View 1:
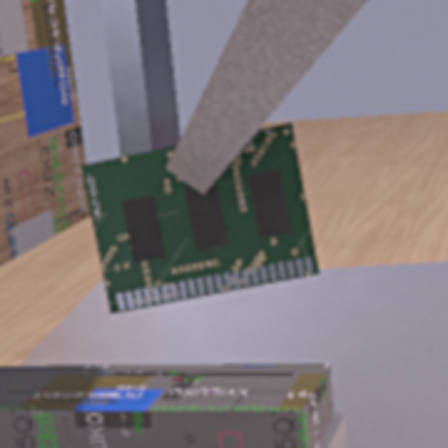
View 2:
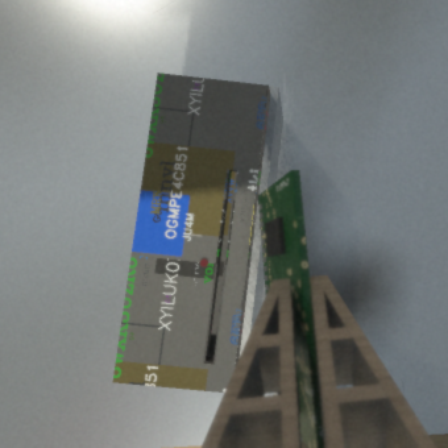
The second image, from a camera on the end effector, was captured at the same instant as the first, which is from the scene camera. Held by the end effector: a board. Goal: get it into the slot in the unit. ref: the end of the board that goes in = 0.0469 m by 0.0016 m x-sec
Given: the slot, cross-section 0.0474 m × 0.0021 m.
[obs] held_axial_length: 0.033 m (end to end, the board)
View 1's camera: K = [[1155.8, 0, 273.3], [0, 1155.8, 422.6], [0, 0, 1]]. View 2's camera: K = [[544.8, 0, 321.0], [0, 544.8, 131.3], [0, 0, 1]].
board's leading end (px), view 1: [214, 294]
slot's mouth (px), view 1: [184, 373]
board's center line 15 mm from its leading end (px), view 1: [201, 226]
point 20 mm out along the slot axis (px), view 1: [173, 282]
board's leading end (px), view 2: [269, 298]
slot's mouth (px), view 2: [221, 264]
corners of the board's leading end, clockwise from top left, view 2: [257, 197], [264, 197], [281, 407], [274, 408]
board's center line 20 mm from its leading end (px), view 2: [290, 301]
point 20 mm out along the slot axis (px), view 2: [209, 276]
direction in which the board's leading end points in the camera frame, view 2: [-0.29, 0.25, 0.92]
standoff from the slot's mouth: 1.38 cm
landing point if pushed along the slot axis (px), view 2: [271, 288]
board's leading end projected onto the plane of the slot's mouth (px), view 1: [220, 354]

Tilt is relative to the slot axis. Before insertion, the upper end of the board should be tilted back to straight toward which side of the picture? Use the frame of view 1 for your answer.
Right

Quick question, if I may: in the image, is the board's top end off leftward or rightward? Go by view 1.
It is off 5° leftward.

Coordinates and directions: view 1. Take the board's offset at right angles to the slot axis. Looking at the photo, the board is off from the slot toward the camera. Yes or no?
No

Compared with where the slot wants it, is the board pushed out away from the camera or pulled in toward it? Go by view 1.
Pushed out

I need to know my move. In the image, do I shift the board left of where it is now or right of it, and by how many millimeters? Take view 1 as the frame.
Left of it, 8.4 mm

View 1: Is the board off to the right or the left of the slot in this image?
The right

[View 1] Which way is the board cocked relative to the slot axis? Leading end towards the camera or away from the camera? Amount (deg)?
16° towards

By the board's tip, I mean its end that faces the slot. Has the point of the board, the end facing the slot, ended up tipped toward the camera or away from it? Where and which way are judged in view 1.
Toward the camera

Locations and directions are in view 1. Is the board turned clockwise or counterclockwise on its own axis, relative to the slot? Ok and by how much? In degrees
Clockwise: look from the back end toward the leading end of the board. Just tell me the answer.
11° counterclockwise

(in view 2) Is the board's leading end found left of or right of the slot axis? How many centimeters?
1.27 cm right

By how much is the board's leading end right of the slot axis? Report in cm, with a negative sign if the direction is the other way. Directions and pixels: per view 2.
1.27
